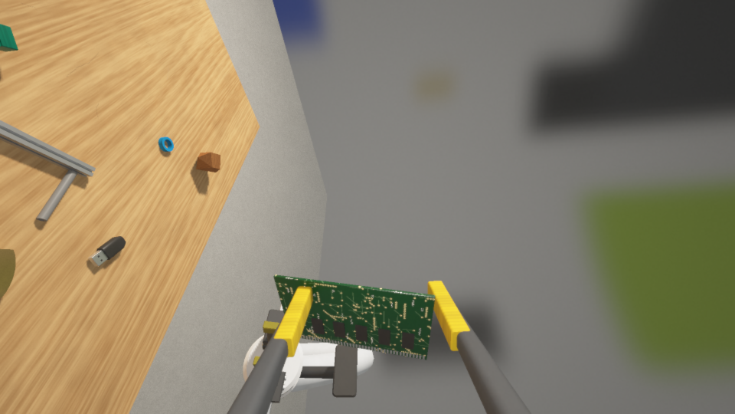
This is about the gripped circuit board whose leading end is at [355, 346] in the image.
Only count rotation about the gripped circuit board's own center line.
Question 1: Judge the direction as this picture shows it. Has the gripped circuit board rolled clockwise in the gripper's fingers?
yes
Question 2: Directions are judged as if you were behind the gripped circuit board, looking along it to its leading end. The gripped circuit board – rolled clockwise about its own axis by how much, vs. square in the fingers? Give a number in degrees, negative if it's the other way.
+12
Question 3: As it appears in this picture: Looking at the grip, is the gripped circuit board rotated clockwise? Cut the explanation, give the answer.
yes
